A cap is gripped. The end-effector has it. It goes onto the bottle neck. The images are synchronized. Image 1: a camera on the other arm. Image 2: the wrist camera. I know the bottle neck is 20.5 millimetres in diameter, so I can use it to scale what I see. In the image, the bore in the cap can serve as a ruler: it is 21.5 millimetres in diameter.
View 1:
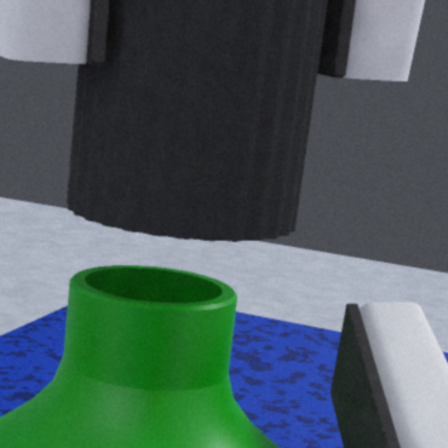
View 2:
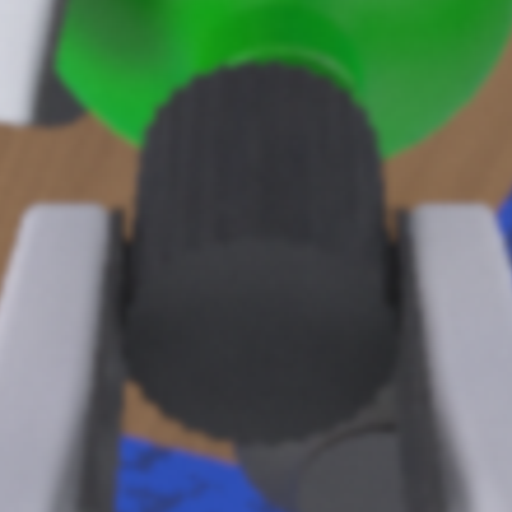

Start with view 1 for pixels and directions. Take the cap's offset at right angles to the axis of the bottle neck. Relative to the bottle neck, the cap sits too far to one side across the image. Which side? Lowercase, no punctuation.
right

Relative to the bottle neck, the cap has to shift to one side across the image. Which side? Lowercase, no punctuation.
left
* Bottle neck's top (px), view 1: (153, 284)
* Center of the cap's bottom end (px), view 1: (180, 215)
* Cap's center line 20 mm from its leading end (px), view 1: (199, 44)
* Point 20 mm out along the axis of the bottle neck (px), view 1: (170, 119)
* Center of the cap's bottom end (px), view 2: (260, 163)
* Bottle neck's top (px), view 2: (279, 124)
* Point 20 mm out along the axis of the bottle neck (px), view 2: (281, 230)
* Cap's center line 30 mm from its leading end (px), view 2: (259, 340)
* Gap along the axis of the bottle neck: 8.8 mm
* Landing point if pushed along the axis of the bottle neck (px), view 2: (260, 119)
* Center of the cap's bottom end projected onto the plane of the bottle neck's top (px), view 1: (172, 286)
